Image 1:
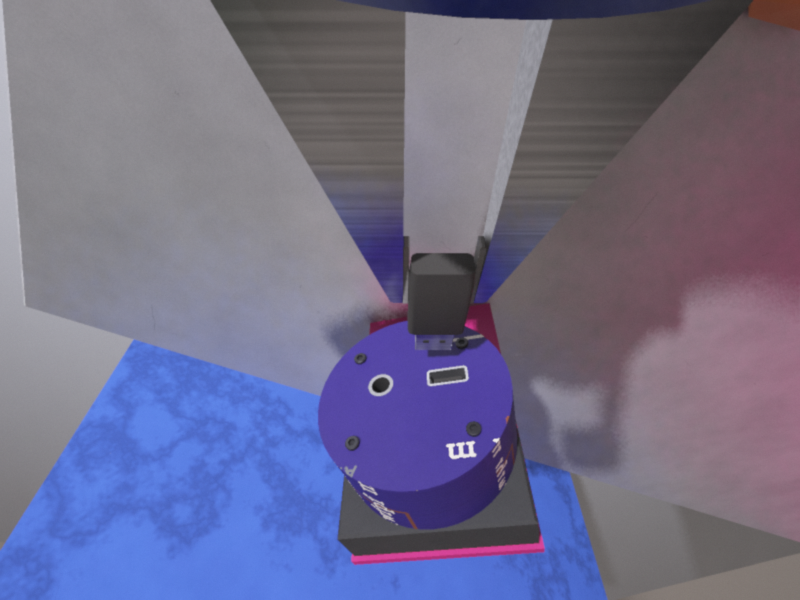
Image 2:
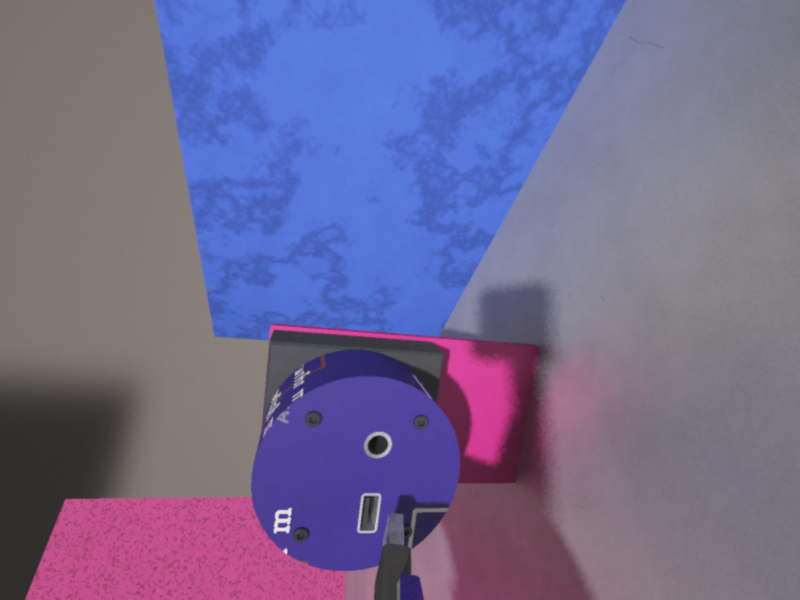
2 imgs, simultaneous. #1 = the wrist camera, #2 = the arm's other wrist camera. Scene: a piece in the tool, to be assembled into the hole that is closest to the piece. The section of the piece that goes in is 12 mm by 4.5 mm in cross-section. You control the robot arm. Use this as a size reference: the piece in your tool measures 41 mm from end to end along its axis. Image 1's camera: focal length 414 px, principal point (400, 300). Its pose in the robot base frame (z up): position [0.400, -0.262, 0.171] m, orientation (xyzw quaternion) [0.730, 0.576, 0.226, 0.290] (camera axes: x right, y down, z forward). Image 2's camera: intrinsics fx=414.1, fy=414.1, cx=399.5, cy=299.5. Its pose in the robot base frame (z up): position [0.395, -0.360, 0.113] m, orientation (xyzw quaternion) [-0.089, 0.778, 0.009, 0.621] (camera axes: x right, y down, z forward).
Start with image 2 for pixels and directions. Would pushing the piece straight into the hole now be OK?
Not yet. Swing the piece's rear end 14° right and 9° closer to the camera, pivoting on its tip. Shift the piece 6 mm left and 1 mm farther from the camera. Then guide it straight in.

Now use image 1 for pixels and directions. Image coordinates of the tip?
(432, 344)

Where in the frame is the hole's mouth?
(447, 375)

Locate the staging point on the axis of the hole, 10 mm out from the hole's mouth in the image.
(442, 357)

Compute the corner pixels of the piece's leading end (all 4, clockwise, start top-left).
(414, 338), (450, 338), (451, 350), (415, 350)

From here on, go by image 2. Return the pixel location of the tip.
(393, 527)

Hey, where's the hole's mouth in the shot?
(369, 513)

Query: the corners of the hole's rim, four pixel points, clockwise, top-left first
(363, 495), (379, 495), (374, 530), (359, 531)

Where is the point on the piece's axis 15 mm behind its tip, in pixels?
(392, 575)

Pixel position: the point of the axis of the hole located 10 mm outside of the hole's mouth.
(373, 534)

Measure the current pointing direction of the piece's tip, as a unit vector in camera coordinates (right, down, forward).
[0.00, -0.35, 0.94]

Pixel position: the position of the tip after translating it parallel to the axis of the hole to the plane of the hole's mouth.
(386, 505)

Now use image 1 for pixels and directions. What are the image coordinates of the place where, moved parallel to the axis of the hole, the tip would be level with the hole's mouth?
(438, 364)
